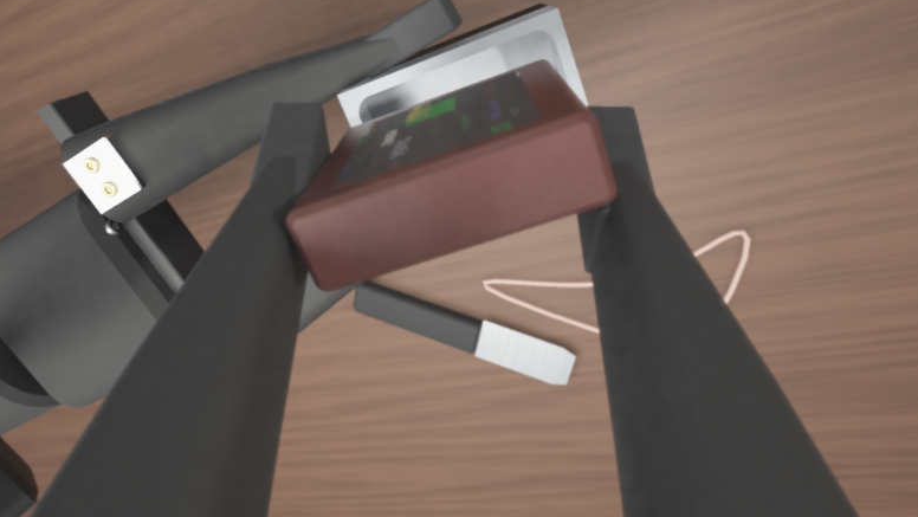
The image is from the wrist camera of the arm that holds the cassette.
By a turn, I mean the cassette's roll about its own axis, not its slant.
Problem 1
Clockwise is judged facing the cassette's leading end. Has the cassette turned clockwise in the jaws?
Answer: Yes

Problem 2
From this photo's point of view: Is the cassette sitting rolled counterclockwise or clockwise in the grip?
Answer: Counterclockwise

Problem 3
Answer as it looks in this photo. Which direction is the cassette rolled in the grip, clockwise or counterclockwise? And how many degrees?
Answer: Counterclockwise, 21 deg

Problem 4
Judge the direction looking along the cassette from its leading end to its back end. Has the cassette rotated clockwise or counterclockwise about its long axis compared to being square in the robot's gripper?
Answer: Clockwise
